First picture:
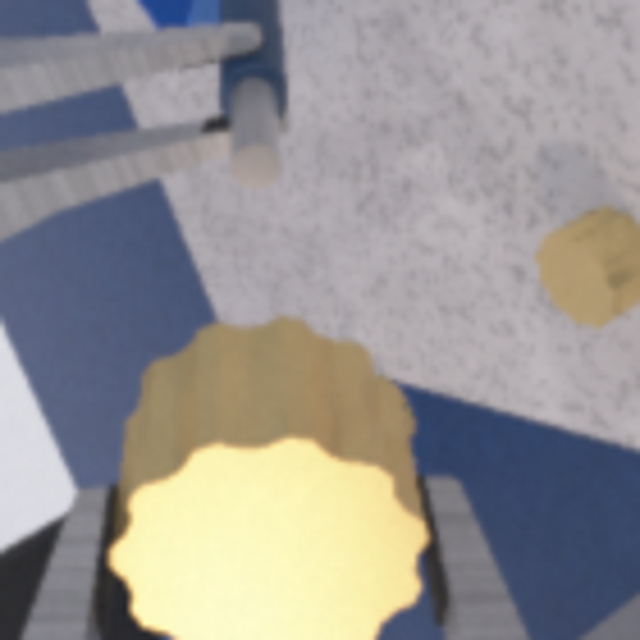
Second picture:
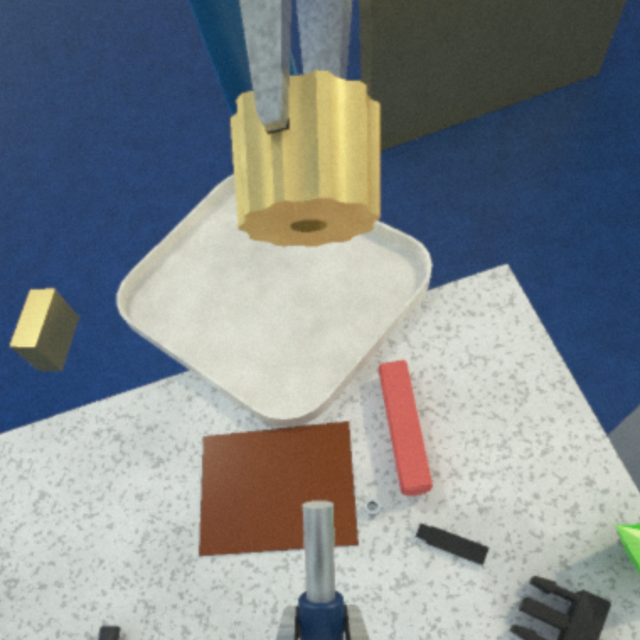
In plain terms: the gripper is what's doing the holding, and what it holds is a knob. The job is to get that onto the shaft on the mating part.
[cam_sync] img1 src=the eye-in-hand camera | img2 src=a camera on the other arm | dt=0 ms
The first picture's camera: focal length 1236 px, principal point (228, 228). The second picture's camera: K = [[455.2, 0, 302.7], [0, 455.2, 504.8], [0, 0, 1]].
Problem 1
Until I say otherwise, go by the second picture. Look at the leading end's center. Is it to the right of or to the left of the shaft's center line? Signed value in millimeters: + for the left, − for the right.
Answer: 0.0
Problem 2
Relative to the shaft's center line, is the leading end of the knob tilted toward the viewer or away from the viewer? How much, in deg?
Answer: 0 deg
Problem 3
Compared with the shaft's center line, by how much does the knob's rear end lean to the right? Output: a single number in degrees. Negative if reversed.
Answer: 0
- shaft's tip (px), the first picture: (256, 167)
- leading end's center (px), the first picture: (265, 429)
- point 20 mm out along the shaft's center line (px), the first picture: (258, 228)
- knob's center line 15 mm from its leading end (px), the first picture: (268, 519)
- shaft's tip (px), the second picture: (317, 504)
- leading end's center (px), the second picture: (308, 226)
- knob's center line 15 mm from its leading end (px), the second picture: (306, 151)
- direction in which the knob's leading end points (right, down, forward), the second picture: [0.04, 0.97, 0.25]
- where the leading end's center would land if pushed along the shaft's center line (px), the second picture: (317, 504)
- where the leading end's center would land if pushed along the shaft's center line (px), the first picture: (256, 167)
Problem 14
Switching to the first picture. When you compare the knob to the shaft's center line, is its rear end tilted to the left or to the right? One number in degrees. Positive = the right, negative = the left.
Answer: 0
